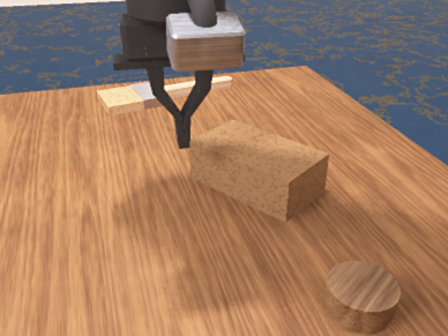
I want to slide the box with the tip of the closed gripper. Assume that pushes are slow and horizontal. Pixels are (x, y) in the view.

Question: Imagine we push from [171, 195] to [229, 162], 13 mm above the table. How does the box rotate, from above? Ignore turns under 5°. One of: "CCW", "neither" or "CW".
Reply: CW
